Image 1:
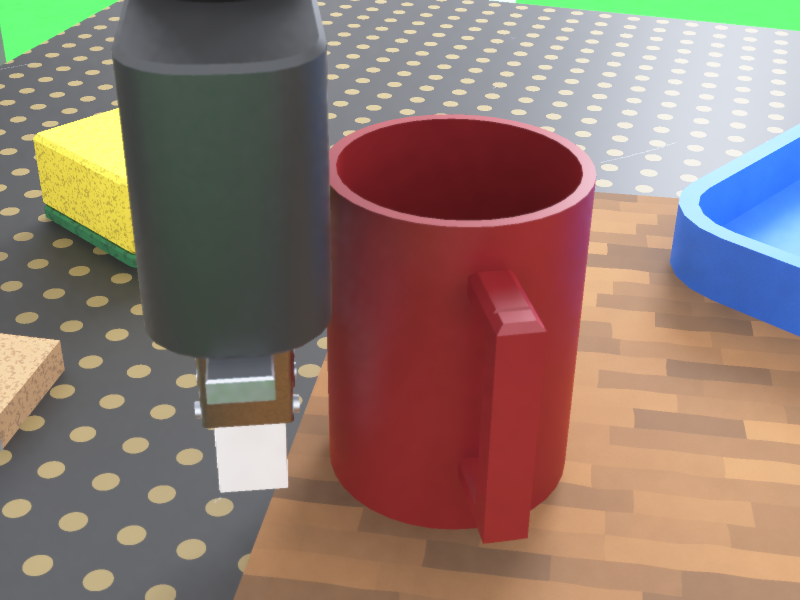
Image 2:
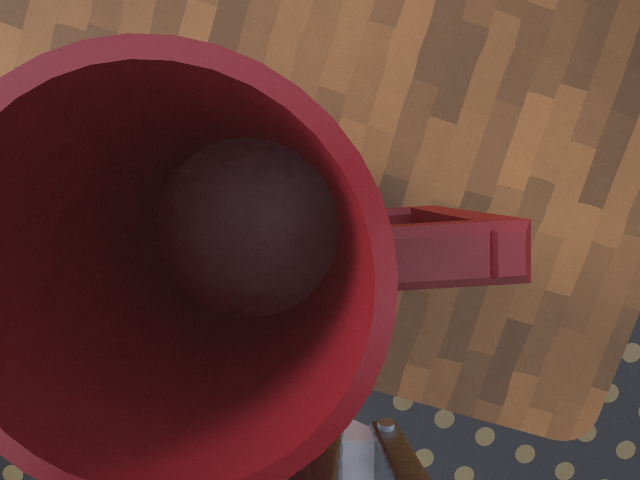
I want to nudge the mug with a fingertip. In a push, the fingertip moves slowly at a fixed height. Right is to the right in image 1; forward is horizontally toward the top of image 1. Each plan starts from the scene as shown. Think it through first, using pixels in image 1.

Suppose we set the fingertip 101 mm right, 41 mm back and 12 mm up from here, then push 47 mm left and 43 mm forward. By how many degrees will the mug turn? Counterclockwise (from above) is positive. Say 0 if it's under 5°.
Center of mass: (456, 346)
Path: (637, 544) to (444, 436)
Looking along the push, its line passes 20 mm left of the center of mass.
Pushing on the left turns it clockwise.
Answer: -29

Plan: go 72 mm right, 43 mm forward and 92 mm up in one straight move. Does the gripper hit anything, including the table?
Path of the gripper's tip: (253, 474) to (513, 117)
Height above the table: 15 mm to 107 mm
After 18 mm, a finger hits the mug at (326, 265).
Answer: Yes
